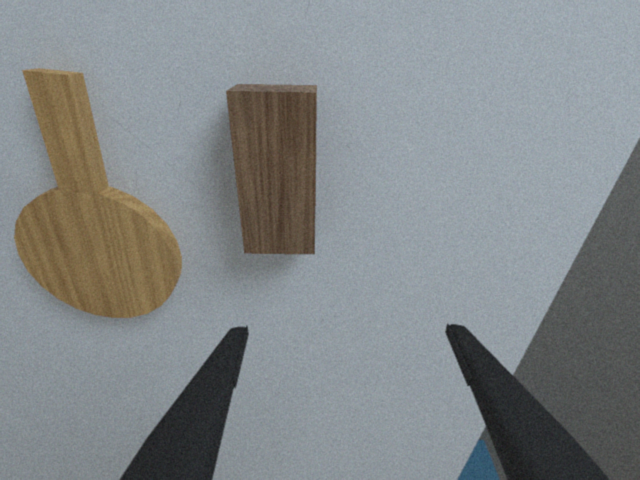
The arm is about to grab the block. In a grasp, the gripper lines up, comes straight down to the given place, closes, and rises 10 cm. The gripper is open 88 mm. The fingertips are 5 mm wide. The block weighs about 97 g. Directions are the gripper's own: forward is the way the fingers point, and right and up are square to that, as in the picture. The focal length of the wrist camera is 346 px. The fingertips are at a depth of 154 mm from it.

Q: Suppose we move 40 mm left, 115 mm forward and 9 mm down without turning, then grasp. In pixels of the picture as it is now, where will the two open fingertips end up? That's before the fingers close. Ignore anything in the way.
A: [224, 226] and [342, 225]

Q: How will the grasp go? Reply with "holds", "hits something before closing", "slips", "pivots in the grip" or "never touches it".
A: holds

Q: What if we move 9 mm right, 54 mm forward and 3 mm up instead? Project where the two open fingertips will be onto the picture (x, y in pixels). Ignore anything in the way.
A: [280, 257] and [433, 255]

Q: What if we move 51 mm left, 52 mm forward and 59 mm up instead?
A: [149, 165] and [328, 162]

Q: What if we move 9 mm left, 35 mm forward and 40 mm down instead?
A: [252, 335] and [401, 334]

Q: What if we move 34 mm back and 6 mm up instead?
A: [229, 387] and [478, 385]

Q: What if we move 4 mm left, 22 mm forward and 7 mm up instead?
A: [247, 286] and [426, 285]

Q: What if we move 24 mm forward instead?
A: [256, 295] and [431, 293]

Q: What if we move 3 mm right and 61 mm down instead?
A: [267, 412] and [431, 411]

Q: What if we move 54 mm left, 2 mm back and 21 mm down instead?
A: [138, 367] and [324, 365]
